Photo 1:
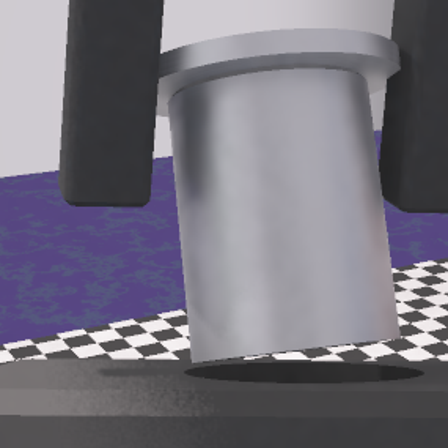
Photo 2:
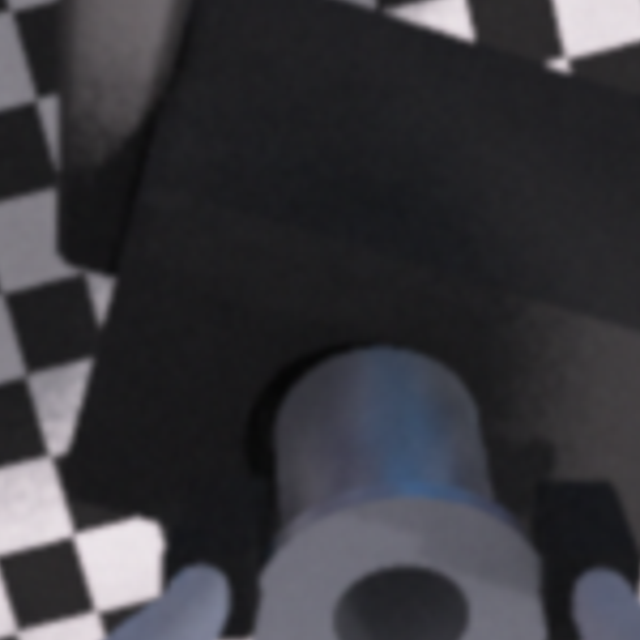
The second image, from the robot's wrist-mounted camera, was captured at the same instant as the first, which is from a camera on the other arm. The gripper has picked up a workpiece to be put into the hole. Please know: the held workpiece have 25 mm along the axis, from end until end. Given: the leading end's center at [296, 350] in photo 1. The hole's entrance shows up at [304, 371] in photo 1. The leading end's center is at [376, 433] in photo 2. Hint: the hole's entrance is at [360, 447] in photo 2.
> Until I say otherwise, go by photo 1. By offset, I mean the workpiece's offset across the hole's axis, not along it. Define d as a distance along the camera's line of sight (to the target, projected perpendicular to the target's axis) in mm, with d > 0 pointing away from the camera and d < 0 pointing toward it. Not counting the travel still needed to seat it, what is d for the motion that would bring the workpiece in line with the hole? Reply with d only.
2.9

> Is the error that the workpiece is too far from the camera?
No

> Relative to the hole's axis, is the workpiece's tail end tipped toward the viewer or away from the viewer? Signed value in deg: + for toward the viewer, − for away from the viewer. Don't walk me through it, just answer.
-4

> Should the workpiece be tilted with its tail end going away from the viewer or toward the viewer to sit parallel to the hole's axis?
toward

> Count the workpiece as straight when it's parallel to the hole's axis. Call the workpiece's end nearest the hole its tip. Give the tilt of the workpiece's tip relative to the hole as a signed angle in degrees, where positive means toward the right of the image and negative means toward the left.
+7°

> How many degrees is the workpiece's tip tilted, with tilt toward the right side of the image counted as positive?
7°

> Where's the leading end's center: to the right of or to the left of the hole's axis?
left
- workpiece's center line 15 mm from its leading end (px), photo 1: [277, 179]
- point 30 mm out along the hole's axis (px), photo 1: [306, 37]
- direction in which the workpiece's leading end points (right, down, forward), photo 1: [0.12, 0.97, -0.21]
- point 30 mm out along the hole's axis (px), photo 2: [352, 639]
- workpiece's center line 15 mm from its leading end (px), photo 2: [390, 538]
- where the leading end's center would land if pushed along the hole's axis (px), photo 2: [377, 422]
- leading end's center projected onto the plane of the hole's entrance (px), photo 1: [296, 374]

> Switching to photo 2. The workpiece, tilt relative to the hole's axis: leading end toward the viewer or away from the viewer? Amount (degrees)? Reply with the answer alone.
6 deg toward

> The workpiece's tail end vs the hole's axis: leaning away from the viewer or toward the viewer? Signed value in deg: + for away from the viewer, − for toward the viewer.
6

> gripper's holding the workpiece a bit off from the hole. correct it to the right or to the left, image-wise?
to the left
